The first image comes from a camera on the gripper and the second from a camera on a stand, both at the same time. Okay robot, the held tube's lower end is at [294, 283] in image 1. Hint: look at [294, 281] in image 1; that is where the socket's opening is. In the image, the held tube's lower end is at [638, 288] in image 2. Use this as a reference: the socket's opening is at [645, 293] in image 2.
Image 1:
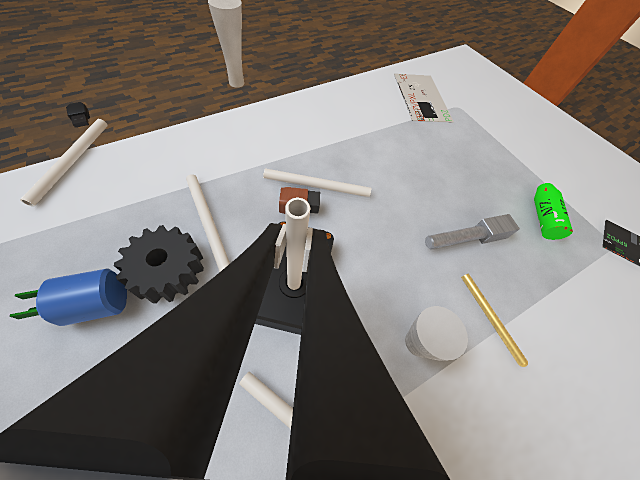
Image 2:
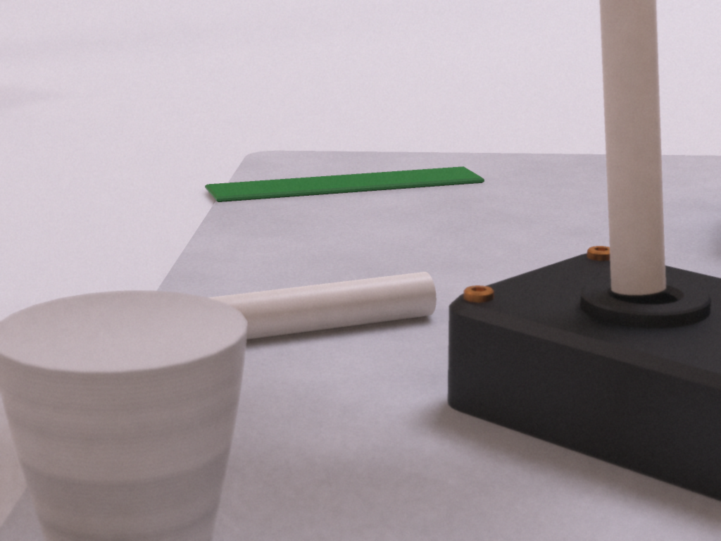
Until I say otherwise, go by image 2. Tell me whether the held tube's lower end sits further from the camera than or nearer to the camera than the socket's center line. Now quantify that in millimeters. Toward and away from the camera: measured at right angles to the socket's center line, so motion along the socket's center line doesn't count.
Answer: 1 mm further
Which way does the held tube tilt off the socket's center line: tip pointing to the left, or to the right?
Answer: right
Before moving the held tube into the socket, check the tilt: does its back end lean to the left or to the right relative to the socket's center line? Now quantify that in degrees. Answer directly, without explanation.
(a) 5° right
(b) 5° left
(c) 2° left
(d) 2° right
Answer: b
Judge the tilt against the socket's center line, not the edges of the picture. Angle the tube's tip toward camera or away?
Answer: away
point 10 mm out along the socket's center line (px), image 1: [295, 276]
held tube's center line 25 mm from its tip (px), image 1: [294, 272]
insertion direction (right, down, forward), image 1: [-0.11, 0.50, 0.86]
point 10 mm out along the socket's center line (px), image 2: [648, 236]
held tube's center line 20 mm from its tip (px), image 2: [634, 172]
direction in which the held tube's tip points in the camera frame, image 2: [0.08, 0.97, 0.22]
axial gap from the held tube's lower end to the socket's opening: 1 mm
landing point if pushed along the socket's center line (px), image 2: [638, 291]
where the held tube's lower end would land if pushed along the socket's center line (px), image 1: [294, 283]
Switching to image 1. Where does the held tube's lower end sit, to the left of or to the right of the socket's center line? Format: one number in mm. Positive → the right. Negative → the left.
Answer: 0
